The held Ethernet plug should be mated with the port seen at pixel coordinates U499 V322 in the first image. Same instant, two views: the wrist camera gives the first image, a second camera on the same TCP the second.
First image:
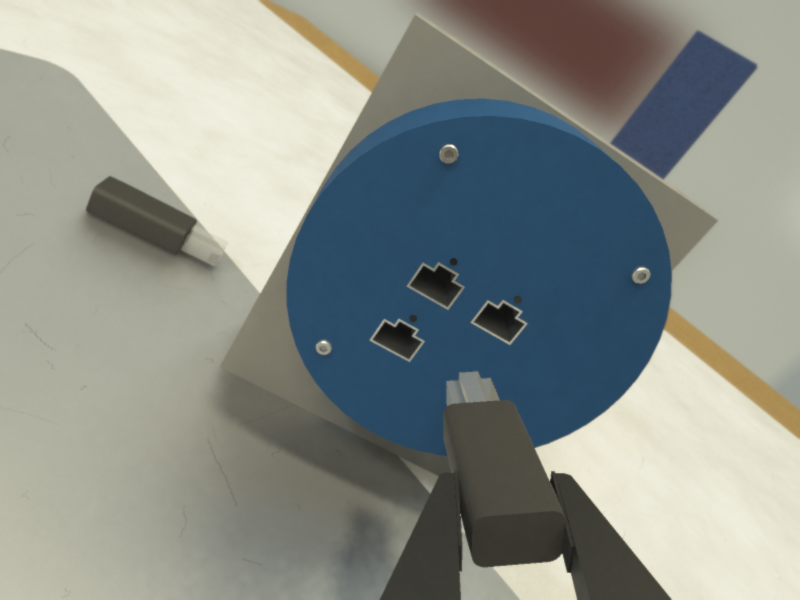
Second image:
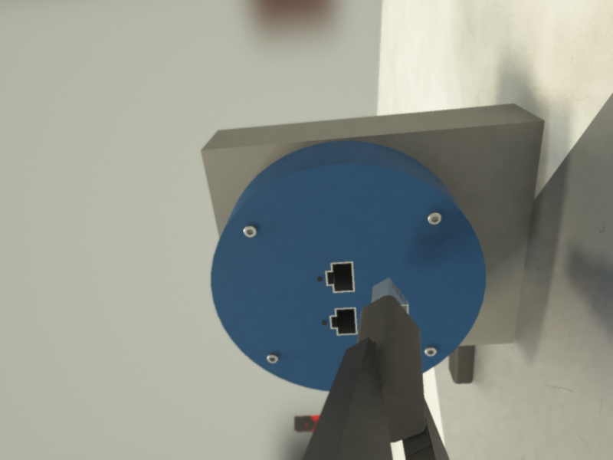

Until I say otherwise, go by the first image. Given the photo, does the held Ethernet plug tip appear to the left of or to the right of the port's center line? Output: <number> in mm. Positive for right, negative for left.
-11

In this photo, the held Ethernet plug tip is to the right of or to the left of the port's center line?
Left

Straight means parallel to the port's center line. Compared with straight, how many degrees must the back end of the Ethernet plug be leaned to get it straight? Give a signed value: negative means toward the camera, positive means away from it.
+4°

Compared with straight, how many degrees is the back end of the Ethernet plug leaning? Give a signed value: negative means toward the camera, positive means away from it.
-4°

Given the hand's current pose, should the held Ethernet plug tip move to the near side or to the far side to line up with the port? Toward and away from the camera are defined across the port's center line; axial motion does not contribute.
Near side

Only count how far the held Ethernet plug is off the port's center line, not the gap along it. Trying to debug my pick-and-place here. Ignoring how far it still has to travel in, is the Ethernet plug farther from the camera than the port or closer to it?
Farther

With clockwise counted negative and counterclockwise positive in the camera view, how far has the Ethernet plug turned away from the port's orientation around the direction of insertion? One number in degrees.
+33°

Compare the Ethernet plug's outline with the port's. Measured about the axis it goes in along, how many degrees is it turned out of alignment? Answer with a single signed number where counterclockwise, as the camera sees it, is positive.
+33 degrees

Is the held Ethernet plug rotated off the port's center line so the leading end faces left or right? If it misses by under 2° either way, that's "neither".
Left

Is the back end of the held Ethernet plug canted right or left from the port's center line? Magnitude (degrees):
7° right
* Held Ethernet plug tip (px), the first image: (468, 390)
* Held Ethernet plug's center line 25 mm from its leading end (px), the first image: (487, 448)
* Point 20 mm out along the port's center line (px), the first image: (507, 363)
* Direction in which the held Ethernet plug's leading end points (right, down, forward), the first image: [-0.07, -0.38, 0.92]
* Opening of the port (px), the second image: (342, 277)
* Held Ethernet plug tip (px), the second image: (390, 294)
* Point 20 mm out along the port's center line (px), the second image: (344, 311)
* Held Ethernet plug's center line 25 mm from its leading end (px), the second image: (389, 341)
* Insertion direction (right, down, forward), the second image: [0.04, -0.46, 0.89]
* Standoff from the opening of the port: 12 mm
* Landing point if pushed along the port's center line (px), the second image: (386, 274)
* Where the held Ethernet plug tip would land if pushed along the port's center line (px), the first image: (465, 364)
